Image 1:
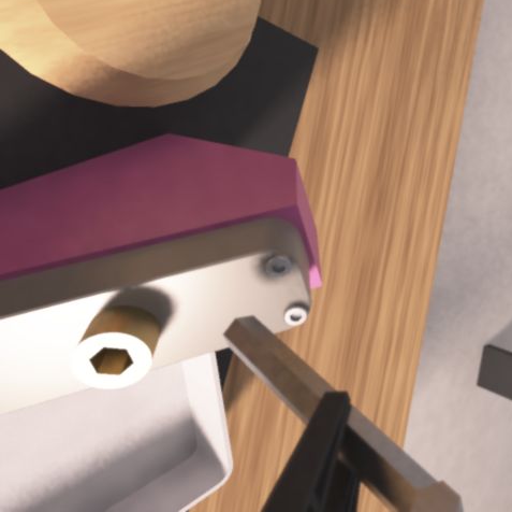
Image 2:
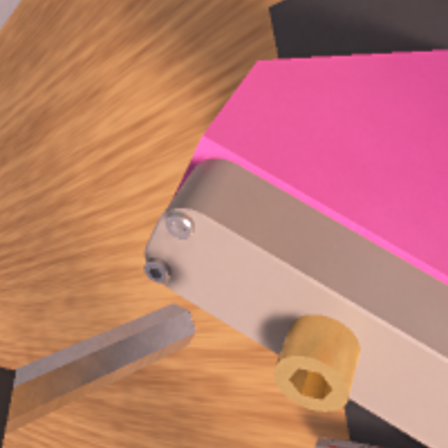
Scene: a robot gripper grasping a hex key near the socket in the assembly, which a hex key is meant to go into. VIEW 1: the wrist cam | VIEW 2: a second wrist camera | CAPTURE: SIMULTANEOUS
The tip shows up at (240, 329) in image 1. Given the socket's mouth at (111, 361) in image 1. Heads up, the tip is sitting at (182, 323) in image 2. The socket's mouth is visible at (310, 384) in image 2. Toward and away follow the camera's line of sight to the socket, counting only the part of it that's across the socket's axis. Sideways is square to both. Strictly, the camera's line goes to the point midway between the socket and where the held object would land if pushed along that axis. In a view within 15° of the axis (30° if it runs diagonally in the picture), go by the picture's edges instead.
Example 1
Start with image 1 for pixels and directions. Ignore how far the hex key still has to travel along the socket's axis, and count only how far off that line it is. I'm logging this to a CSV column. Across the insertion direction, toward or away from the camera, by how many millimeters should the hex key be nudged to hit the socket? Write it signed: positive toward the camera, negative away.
-16
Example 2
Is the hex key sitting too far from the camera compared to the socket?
No
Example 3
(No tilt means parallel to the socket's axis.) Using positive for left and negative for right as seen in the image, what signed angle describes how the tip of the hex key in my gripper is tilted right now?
27.8°
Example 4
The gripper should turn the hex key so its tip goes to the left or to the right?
So the tip goes to the right.
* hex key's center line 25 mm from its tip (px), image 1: (289, 377)
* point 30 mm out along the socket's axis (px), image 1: (71, 455)
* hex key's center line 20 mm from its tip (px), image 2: (111, 355)
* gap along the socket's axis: 4 mm
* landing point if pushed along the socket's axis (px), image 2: (189, 312)
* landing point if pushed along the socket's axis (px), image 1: (241, 322)
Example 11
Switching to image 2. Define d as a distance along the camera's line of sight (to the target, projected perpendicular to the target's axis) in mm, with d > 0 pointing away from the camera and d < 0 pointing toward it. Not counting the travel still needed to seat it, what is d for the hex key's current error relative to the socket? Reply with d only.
-4
